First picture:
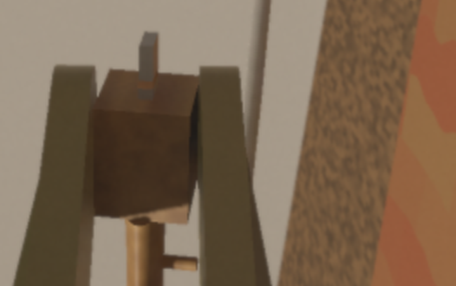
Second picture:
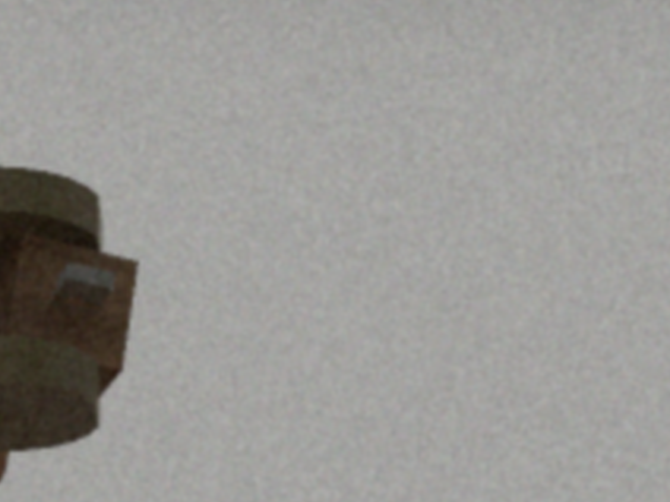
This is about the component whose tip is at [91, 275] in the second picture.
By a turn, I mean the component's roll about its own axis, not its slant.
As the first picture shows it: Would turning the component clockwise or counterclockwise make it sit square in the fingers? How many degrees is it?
7° counterclockwise
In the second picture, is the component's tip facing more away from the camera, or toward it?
Toward
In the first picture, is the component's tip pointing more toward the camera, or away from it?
Toward
